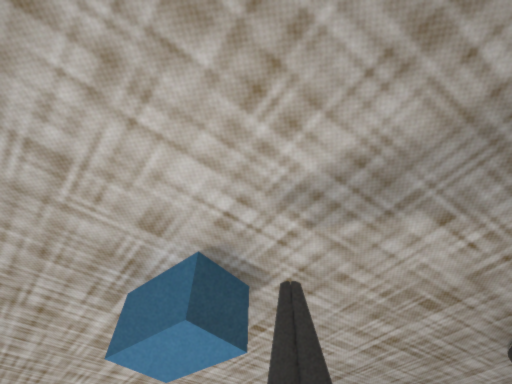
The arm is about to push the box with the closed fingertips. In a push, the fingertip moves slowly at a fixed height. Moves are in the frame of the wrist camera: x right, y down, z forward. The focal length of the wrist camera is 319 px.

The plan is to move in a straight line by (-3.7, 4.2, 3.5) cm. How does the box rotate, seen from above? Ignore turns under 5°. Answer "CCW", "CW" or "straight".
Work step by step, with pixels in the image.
The push goes from (289, 285) to (213, 344).
In the image, it goes mostly left.
The center of mass is at (181, 320). Projected to the push's height, it's at (177, 342).
The push's line passes below the center of mass.
Pushing left, below the center of mass, turns it clockwise.
Answer: CW

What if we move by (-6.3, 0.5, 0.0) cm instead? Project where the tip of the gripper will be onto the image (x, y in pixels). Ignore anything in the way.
(143, 298)
